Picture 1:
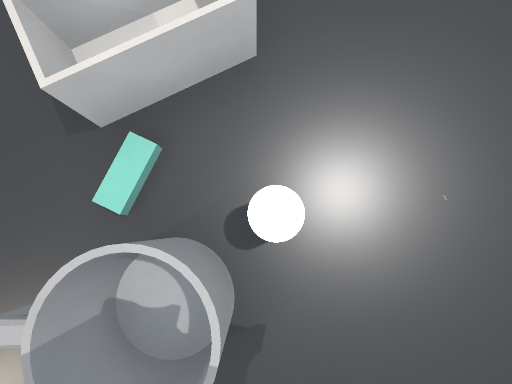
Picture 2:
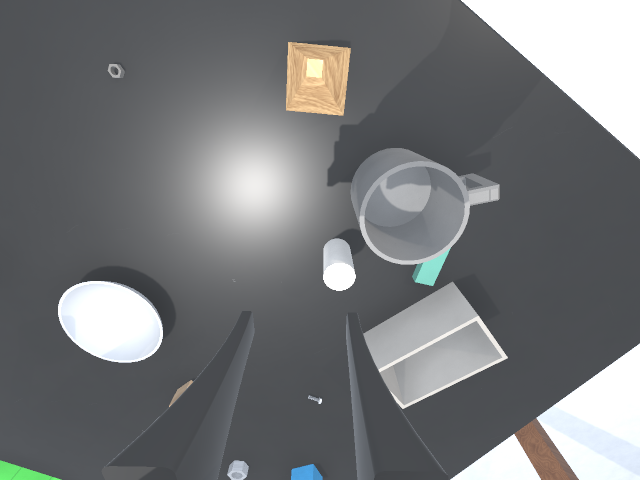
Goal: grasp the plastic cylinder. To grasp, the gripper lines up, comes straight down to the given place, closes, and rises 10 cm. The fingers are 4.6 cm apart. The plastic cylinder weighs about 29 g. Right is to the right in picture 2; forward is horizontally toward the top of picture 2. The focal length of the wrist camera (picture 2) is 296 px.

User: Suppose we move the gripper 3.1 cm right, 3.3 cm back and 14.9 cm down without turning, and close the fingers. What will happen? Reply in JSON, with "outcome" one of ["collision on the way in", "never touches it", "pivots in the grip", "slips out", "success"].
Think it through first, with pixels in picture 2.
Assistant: Open fingertips: (319, 251) and (365, 251)
Their height above the table: 1.1 cm
Way in: clear.
The fingers overlap it by 4.2 cm from their tips.
Width at the pads: 2.8 cm
Once gripped, the pads press on it head-on.
Weight: about 29 g
Center of mass: (338, 262), 0.5 cm horizontally from the middle of where it's gripped
The pads can hold that.
Answer: {"outcome": "success"}

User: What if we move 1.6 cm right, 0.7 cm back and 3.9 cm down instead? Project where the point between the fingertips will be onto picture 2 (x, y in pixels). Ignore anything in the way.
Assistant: (330, 290)

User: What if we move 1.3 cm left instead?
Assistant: (274, 322)

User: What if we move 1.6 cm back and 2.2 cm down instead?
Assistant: (303, 320)

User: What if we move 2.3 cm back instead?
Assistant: (301, 357)

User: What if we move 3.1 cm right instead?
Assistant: (363, 323)

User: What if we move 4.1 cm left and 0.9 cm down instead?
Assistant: (224, 310)

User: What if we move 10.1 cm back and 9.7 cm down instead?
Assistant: (310, 341)

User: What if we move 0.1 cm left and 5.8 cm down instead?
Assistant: (304, 266)
